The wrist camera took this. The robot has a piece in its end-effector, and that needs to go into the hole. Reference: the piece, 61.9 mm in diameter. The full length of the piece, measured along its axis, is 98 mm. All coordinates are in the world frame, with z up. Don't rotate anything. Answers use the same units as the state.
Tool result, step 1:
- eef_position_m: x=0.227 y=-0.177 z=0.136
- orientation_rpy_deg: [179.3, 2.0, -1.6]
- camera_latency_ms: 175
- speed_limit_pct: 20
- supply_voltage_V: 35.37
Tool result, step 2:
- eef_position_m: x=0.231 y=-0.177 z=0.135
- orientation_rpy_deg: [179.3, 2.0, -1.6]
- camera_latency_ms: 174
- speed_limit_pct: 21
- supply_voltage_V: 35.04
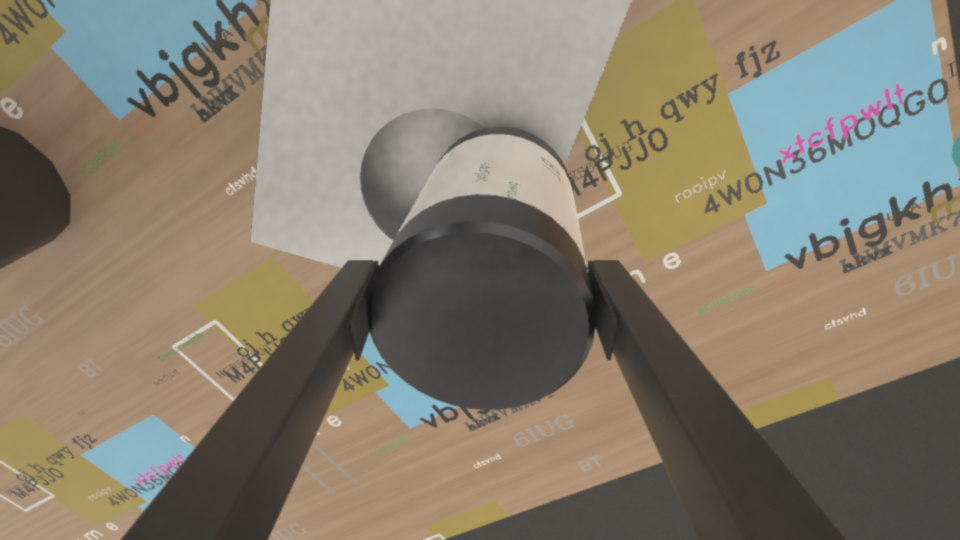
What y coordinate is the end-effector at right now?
-0.177 m
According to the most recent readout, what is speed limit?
21%
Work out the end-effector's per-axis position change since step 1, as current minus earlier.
x=0.004 y=0.000 z=-0.001
